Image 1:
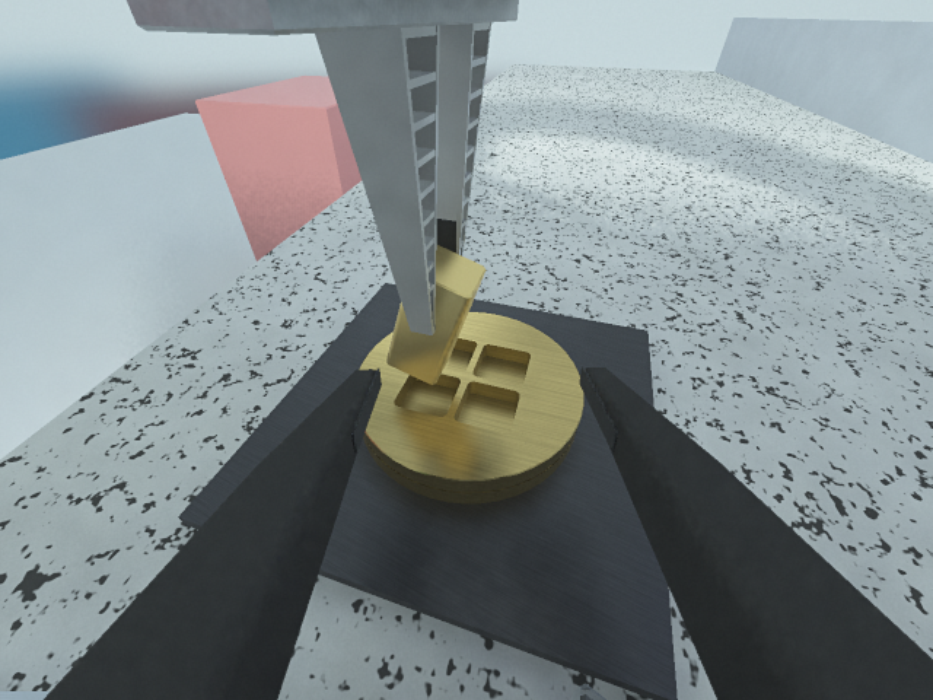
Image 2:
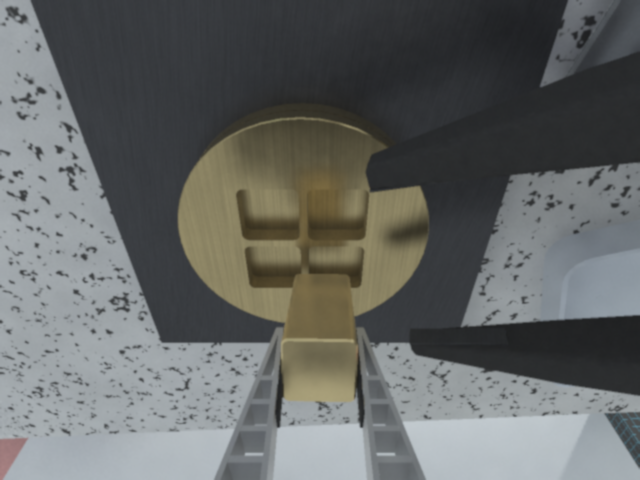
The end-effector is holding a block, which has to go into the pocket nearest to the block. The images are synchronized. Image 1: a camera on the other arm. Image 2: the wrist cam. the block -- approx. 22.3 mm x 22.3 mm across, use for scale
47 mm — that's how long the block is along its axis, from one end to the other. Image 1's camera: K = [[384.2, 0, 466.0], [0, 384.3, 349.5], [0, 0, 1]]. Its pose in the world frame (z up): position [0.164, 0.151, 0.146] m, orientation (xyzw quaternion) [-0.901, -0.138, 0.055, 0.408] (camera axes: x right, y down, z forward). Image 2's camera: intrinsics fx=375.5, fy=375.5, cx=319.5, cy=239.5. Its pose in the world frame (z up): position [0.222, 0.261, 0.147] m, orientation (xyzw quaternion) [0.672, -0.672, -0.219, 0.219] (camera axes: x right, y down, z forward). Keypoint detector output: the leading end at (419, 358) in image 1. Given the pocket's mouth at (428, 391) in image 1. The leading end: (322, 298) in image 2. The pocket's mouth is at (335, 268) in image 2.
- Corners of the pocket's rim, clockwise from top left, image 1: (413, 367), (462, 378), (444, 418), (391, 404)
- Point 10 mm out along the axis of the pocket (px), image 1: (427, 374)
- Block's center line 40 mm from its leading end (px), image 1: (444, 283)
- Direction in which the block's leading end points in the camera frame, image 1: [-0.30, 0.67, 0.68]
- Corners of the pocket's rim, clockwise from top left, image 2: (308, 246), (364, 246), (361, 288), (309, 288)
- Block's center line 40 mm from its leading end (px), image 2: (319, 358)
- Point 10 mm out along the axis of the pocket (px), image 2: (336, 284)
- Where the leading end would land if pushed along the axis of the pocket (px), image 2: (321, 277)
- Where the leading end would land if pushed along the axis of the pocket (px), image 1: (421, 379)
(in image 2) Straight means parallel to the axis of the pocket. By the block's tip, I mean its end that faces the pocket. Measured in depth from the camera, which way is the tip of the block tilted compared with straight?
Away from the camera
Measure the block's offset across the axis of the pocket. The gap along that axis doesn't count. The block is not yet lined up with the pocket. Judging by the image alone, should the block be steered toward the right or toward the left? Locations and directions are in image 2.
Toward the right
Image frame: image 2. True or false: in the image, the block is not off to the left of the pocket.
False
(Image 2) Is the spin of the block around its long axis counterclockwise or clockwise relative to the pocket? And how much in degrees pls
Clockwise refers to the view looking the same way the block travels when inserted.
0 degrees
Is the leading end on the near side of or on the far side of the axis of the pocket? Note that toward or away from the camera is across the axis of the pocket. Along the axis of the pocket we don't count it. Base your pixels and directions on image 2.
Far side
